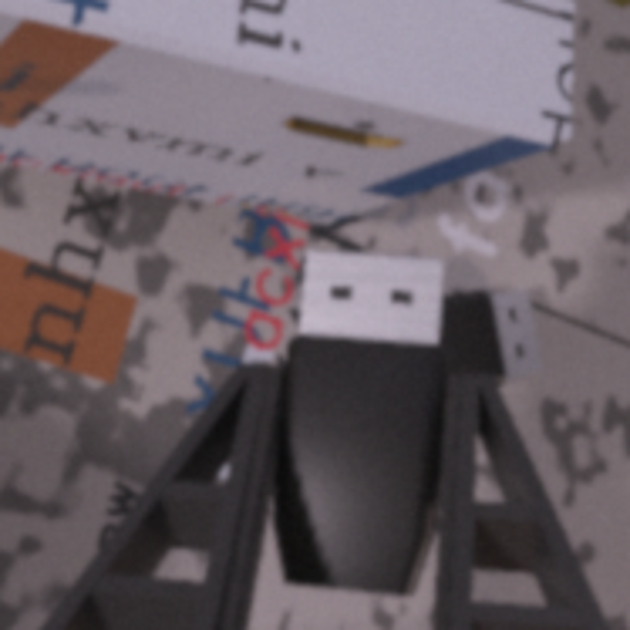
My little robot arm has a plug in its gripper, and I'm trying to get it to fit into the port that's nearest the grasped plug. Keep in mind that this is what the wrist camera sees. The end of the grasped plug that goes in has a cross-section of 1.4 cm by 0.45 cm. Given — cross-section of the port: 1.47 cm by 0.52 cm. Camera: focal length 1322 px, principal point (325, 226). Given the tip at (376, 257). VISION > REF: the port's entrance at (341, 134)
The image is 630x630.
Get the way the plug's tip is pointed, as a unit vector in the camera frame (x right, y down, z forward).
[0.09, -0.98, 0.18]
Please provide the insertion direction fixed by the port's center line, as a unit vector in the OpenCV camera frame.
[0.07, -0.97, 0.22]
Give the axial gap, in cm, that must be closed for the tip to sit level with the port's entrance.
1.7 cm
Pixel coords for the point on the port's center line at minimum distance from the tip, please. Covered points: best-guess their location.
(331, 276)
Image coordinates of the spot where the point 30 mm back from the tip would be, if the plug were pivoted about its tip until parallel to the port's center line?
(358, 554)
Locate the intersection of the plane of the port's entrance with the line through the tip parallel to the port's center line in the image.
(385, 103)
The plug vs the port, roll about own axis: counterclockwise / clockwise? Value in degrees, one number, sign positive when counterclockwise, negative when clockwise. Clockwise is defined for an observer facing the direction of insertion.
35
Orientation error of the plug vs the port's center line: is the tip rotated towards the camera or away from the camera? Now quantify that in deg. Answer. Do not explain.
Towards, 2 degrees
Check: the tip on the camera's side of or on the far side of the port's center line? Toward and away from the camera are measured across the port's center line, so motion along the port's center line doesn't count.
Camera's side
